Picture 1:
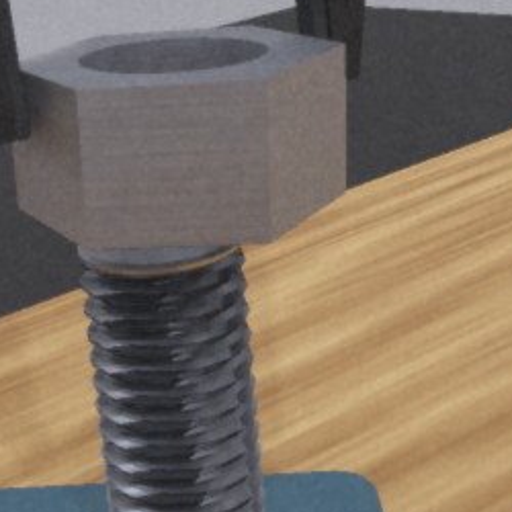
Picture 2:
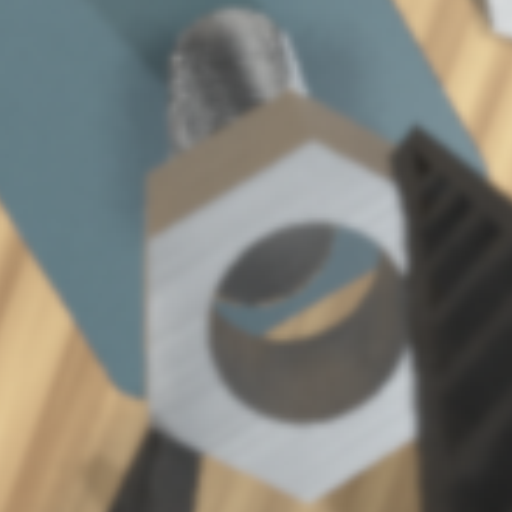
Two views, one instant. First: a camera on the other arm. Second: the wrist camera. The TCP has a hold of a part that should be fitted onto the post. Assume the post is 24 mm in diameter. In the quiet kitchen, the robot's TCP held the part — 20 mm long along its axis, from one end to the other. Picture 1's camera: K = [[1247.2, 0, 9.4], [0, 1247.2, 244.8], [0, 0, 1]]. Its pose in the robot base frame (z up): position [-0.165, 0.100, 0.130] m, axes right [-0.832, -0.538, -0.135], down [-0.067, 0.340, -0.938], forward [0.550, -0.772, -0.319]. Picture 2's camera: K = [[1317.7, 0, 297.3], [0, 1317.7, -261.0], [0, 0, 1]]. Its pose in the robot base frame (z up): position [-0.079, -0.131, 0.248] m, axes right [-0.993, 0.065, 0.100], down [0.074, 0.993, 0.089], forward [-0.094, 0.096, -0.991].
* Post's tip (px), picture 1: (158, 236)
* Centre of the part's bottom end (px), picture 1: (178, 202)
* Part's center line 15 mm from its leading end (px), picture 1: (173, 94)
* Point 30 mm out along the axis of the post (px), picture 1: (136, 23)
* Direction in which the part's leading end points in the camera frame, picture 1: [0.09, 0.95, 0.32]
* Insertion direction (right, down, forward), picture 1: [0.14, 0.94, 0.32]
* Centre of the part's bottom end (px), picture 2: (288, 248)
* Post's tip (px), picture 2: (255, 228)
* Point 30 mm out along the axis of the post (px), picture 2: (273, 347)
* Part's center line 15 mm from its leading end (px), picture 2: (304, 302)
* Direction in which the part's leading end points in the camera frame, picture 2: [-0.14, -0.05, 0.99]
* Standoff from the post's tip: 5.4 mm
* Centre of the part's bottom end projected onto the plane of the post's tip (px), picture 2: (285, 230)
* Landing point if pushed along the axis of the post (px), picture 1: (182, 239)
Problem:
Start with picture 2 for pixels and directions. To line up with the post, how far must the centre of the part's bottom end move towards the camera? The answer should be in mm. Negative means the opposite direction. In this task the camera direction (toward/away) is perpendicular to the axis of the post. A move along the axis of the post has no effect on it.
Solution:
1.1
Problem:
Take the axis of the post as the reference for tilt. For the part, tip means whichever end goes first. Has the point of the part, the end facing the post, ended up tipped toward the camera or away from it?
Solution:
Away from it
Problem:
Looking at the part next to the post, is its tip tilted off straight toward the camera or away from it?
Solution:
Its tip is tilted off away from the camera.
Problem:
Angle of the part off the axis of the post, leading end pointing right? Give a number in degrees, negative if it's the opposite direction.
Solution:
-2
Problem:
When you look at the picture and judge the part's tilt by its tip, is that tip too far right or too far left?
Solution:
The tip is too far left.
